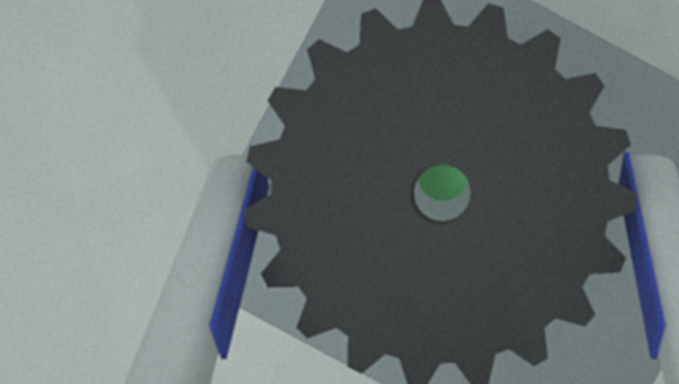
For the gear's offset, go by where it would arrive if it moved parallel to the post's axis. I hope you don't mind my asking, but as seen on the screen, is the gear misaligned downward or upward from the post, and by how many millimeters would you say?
Downward, 2.5 mm
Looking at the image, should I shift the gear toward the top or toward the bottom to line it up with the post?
Shift it toward the top of the image.
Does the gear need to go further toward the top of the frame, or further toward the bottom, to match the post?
Further toward the top
